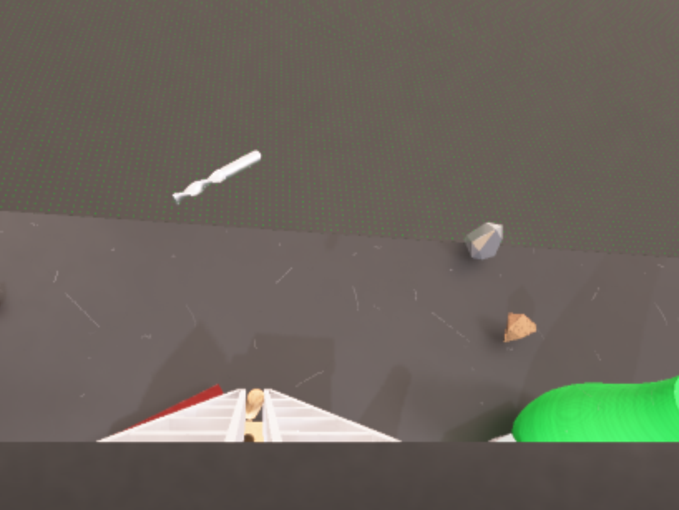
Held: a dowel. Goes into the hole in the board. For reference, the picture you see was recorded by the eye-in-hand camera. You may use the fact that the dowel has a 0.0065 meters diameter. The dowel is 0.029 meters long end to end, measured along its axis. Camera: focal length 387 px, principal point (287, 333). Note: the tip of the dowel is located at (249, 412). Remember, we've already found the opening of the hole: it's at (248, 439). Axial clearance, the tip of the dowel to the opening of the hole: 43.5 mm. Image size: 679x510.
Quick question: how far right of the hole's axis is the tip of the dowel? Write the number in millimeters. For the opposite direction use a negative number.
-1.0
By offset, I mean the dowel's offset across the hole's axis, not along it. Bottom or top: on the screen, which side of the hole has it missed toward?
top
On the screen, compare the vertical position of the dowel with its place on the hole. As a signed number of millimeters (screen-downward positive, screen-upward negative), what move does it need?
+4.3 mm
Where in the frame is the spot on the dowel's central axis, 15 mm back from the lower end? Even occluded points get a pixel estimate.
(252, 405)
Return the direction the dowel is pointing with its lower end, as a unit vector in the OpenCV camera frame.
[-0.18, 0.38, 0.91]
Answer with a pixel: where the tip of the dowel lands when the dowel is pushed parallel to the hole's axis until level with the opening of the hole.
(246, 431)
